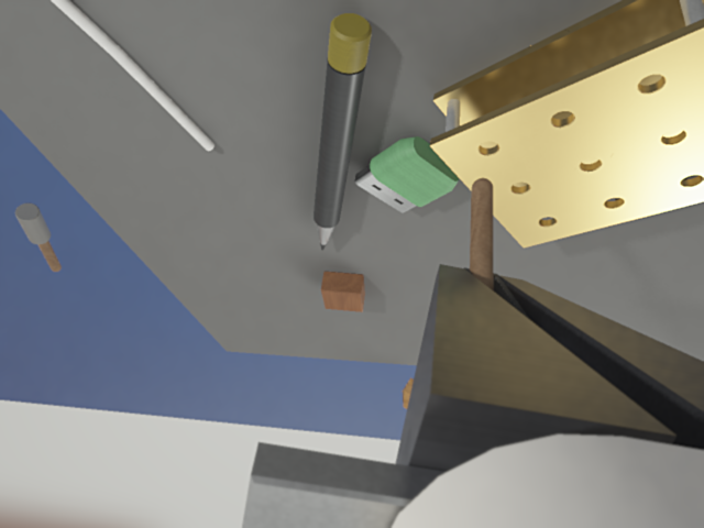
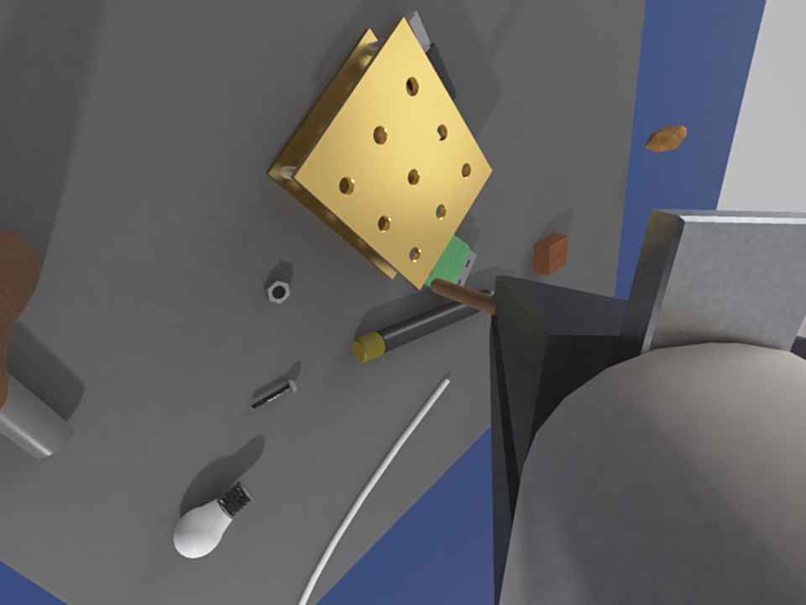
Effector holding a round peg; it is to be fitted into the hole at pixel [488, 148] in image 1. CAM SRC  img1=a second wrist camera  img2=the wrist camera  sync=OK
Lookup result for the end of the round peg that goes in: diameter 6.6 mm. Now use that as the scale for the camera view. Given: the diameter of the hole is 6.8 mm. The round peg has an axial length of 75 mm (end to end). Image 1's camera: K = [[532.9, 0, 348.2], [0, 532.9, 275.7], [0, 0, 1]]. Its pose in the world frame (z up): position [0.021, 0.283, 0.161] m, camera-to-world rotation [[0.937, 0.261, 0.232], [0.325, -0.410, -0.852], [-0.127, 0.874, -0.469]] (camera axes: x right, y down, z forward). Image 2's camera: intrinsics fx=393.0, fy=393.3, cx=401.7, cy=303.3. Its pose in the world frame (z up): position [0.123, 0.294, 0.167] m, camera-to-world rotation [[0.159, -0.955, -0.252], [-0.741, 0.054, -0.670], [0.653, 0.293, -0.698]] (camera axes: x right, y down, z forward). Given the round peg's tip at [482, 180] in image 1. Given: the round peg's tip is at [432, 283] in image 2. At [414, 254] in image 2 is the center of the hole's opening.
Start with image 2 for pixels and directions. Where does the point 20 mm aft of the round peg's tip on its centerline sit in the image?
[467, 296]
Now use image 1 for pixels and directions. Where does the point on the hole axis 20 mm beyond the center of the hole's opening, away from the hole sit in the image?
[488, 194]
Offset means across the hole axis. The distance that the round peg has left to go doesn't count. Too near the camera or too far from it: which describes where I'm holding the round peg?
Too near the camera.
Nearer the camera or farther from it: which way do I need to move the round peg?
Farther from it.
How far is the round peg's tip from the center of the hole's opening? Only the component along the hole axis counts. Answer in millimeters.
24.4 mm
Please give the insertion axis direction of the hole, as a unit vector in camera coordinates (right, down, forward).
[0.13, -0.87, 0.47]
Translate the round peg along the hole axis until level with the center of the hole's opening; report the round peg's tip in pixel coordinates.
[483, 122]
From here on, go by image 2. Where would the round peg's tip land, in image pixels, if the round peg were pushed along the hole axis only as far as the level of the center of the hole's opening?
[396, 270]
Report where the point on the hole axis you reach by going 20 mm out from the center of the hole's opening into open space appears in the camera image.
[444, 263]
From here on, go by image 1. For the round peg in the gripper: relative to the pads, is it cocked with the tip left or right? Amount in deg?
0 deg
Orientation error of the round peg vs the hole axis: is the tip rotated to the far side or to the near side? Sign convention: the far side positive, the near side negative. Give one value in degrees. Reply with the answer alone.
0
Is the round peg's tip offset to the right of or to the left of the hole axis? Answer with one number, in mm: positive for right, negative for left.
-1.9
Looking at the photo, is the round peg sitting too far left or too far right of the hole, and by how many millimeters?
Too far left, 1.9 mm
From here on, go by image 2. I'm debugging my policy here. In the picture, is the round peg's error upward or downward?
Downward
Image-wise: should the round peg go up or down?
Up
